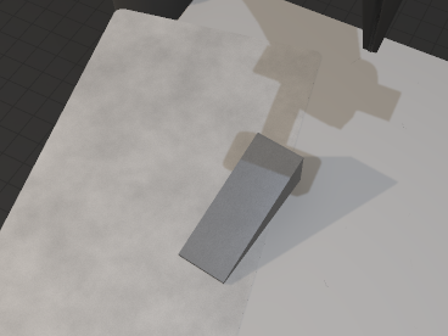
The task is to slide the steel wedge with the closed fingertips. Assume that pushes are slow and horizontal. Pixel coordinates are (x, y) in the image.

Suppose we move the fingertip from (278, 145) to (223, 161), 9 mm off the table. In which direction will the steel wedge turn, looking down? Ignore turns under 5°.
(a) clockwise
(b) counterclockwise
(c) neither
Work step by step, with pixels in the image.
In the image, it goes mostly left.
The center of mass is at (252, 195).
The push's line passes above the center of mass.
Pushing left, above the center of mass, turns it counterclockwise.
Answer: b
